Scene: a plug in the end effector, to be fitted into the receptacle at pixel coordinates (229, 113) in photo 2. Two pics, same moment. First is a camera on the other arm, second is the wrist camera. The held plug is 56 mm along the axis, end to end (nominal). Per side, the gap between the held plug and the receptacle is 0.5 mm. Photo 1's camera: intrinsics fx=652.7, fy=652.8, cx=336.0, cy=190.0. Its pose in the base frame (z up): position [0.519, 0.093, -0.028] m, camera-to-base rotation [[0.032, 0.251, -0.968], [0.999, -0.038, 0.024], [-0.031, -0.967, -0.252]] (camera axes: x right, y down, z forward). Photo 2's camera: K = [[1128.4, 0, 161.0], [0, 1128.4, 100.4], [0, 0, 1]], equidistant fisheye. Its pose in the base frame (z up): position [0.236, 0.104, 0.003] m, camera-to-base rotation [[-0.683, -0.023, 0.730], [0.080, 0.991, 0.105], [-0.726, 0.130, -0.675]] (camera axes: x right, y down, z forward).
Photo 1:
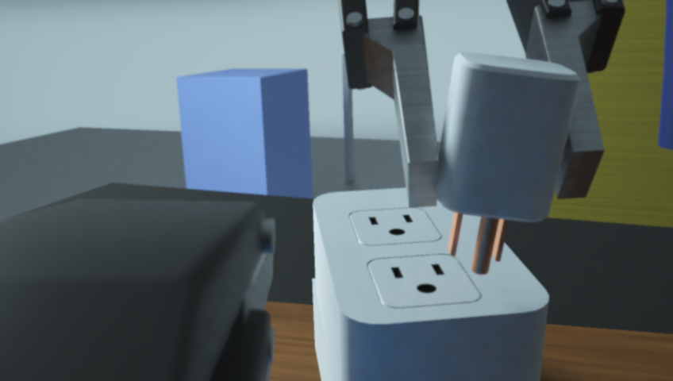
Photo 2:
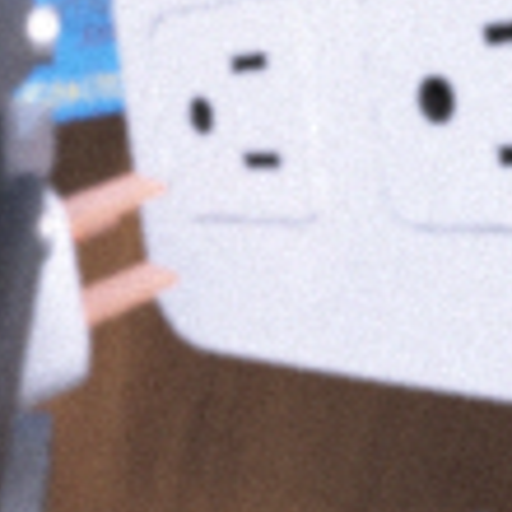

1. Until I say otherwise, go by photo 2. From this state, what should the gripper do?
Tilt the plug's tail end 7° up in the image, pivoting on its tip. Roll it 10° counterclockwise, as seen from its tail end. Shift the plug 1.11 cm up in the image and 1.24 cm closer to the camera. Then guide it straight in.
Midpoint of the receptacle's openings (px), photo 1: (421, 278)
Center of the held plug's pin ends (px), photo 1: (476, 262)
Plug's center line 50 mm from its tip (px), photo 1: (511, 84)
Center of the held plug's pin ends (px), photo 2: (135, 220)
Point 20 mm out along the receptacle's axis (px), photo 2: (104, 137)
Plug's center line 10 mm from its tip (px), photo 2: (75, 244)
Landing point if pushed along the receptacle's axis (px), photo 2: (191, 206)
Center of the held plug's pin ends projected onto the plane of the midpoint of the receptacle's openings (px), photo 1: (474, 293)
